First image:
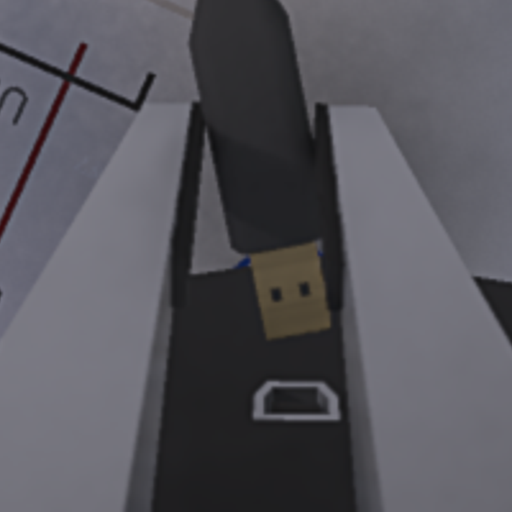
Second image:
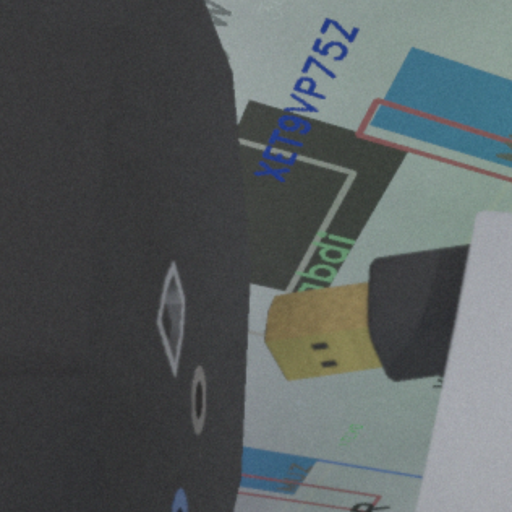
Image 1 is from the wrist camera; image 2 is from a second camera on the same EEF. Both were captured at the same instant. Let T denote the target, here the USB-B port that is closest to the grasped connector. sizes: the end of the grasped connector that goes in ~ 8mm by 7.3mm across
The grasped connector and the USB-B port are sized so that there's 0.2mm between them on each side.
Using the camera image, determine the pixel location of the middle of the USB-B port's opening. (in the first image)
(295,400)

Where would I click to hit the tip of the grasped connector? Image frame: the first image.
(298,322)

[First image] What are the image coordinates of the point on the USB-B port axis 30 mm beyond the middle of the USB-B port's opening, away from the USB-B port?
(300,175)

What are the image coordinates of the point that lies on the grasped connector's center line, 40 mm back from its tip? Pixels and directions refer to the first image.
(236,16)

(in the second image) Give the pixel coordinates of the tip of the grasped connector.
(277,335)

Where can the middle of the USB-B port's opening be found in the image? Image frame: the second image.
(172,314)

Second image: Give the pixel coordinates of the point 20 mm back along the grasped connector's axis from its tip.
(449,310)

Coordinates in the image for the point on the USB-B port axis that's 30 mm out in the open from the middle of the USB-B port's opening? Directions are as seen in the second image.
(435,307)

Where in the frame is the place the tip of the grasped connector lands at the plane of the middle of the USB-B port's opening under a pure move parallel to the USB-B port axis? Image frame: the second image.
(168,338)

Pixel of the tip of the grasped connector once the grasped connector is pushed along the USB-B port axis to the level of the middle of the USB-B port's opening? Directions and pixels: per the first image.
(296,413)

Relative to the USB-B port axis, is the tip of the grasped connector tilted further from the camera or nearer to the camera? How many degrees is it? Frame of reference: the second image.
Further, 10°

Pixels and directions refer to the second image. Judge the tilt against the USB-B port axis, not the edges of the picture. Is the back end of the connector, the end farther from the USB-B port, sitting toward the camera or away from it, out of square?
Toward the camera

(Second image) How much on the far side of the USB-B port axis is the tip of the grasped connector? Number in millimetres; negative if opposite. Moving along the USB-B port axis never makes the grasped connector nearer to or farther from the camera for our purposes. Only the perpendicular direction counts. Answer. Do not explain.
-1.9

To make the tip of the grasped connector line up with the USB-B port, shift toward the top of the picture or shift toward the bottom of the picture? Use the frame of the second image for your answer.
Up

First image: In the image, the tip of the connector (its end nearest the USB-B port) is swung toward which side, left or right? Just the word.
right

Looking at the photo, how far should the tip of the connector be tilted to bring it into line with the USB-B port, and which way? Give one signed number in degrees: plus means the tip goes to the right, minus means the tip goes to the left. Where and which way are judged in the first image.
-12°
